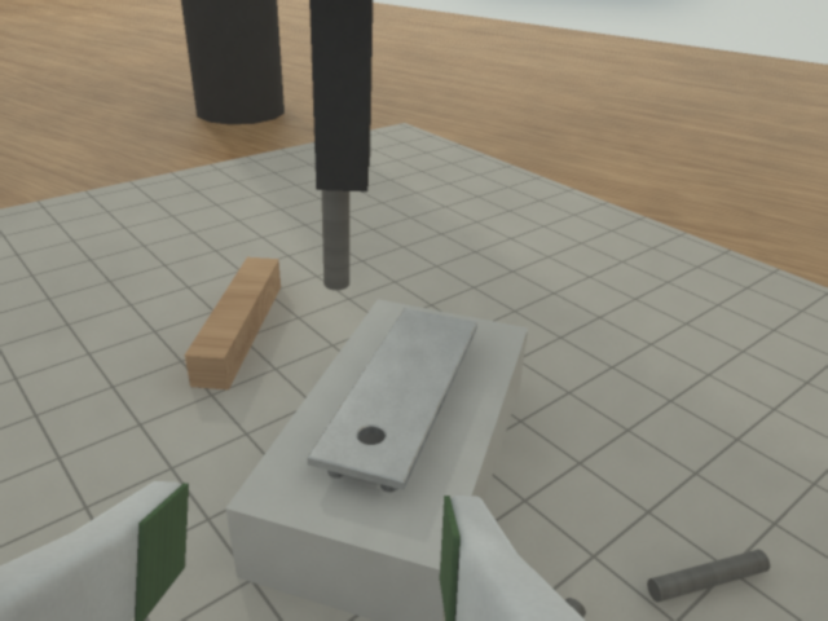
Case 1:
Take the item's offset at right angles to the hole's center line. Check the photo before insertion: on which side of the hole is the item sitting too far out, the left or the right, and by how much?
The left, 7.6 mm

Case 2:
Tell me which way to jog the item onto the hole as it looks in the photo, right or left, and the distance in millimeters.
Right, 7.6 millimeters

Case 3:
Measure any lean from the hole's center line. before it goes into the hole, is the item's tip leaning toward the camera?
no
